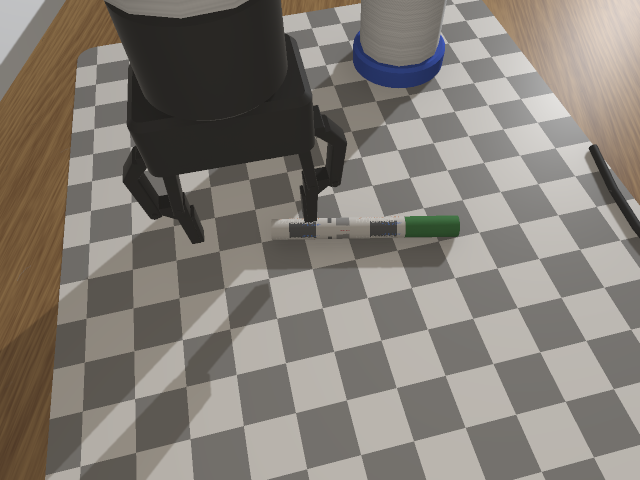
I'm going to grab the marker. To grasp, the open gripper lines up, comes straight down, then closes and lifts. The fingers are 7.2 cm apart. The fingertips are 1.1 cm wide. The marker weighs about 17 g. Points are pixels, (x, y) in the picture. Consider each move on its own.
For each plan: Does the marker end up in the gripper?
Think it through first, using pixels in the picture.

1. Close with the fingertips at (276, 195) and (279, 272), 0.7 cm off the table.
Way in: clear.
The fingers overlap it by 0.9 cm from their tips.
Width at the pads: 1.6 cm
Once gripped, the pads press on it head-on.
Weight: about 17 g
Center of mass: (364, 227), 6.7 cm horizontally from the middle of where it's gripped
The pads can hold that.
Answer: Yes.

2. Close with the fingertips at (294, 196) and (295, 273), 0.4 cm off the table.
Way in: clear.
The fingers overlap it by 1.2 cm from their tips.
Width at the pads: 1.5 cm
Once gripped, the pads press on it head-on.
Weight: about 17 g
Center of mass: (364, 227), 5.3 cm horizontally from the middle of where it's gripped
The pads can hold that.
Answer: Yes.

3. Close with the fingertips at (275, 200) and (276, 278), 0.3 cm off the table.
Way in: clear.
The fingers overlap it by 1.3 cm from their tips.
Width at the pads: 1.5 cm
Once gripped, the pads press on it head-on.
Weight: about 17 g
Center of mass: (364, 227), 6.8 cm horizontally from the middle of where it's gripped
The pads can hold that.
Answer: Yes.

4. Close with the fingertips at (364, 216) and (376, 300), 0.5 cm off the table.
Way in: clear.
The fingers overlap it by 1.1 cm from their tips.
Width at the pads: 1.5 cm
Once gripped, the pads press on it head-on.
Weight: about 17 g
Center of mass: (364, 227), 0.2 cm horizontally from the middle of where it's gripped
The pads can hold that.
Answer: Yes.

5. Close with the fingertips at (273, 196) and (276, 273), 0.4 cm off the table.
Way in: clear.
The fingers overlap it by 1.2 cm from their tips.
Width at the pads: 1.6 cm
Once gripped, the pads press on it head-on.
Weight: about 17 g
Center of mass: (364, 227), 6.8 cm horizontally from the middle of where it's gripped
The pads can hold that.
Answer: Yes.
